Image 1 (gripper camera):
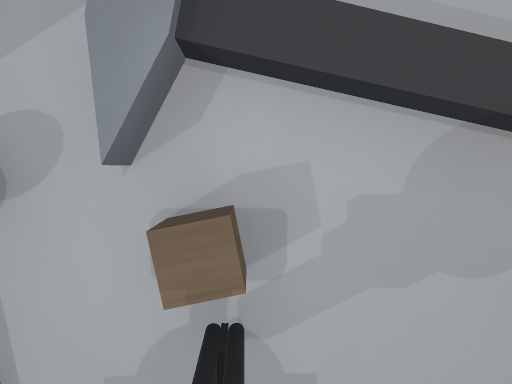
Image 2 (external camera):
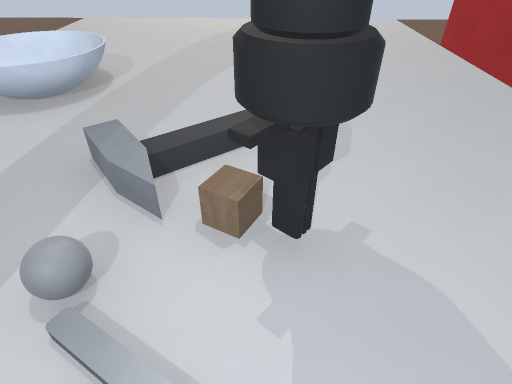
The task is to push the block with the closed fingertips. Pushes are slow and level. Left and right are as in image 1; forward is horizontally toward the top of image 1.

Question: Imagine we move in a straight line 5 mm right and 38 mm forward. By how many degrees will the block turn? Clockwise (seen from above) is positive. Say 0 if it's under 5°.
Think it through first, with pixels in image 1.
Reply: The push goes from (225, 346) to (234, 264).
In image 1, it goes mostly up.
The center of mass is at (202, 251).
The push's line passes right of the center of mass.
Pushing up, right of the center of mass, turns it counterclockwise.
Answer: -32

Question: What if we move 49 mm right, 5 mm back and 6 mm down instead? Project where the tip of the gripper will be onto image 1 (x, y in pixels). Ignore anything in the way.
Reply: (328, 347)

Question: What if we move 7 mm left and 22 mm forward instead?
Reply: (209, 299)
